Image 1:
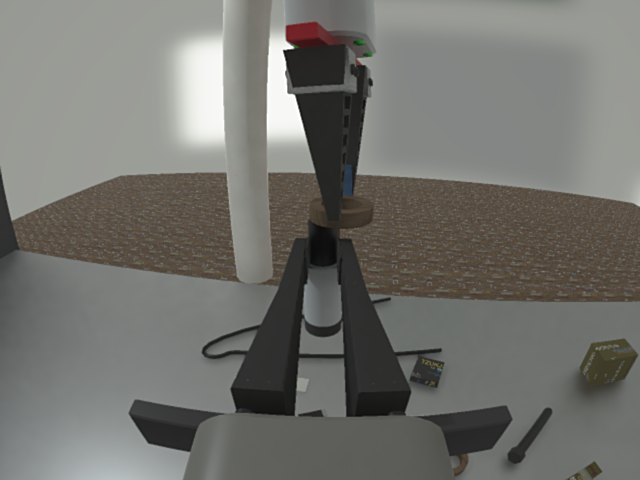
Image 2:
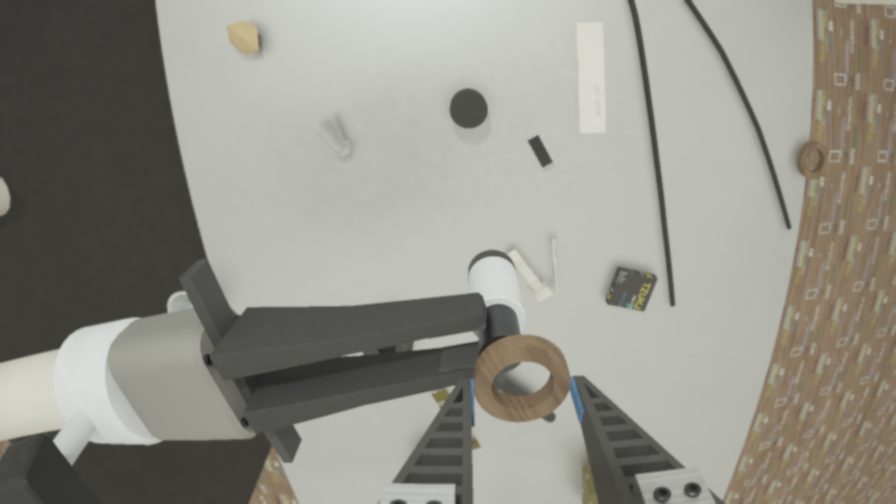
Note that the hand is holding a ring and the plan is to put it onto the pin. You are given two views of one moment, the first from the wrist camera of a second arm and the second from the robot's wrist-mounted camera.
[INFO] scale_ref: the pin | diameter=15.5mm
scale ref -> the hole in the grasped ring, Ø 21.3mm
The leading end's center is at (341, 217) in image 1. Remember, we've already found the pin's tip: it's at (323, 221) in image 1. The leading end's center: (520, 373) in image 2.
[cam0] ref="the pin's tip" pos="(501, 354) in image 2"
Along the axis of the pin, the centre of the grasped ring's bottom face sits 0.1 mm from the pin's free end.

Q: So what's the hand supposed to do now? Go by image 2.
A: Move the ring 5.6 mm left and 9.0 mm towards the camera. Then guide it straight on.
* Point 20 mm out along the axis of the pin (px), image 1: (322, 182)
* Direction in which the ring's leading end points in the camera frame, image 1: [0.00, 0.92, 0.39]
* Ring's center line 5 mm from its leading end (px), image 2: (521, 381)
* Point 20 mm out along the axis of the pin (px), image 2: (505, 391)
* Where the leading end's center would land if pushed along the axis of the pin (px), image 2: (520, 372)
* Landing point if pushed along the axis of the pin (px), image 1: (341, 218)
